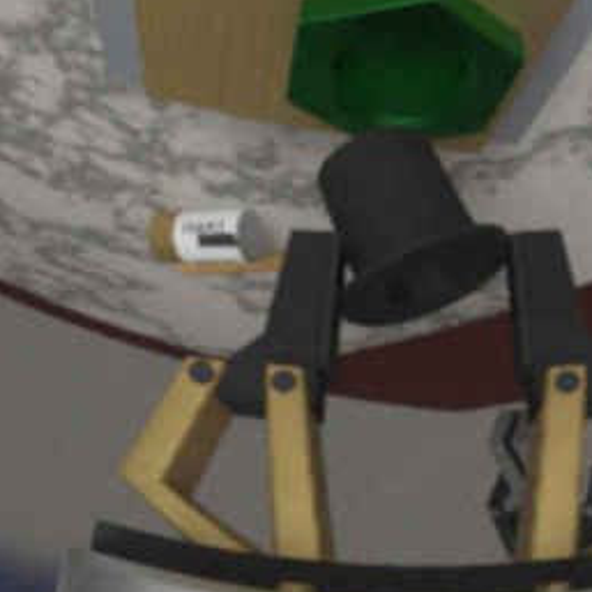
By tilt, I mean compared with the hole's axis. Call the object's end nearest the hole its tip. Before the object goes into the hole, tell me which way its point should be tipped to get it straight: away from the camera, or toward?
Toward
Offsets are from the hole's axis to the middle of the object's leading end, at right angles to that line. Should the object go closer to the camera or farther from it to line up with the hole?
Closer
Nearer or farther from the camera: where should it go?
nearer
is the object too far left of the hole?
yes
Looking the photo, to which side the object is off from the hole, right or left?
Left
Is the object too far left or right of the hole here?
left
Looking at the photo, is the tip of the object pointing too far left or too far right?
It's pointing too far left.
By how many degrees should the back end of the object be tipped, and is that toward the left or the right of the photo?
23°, toward the left.
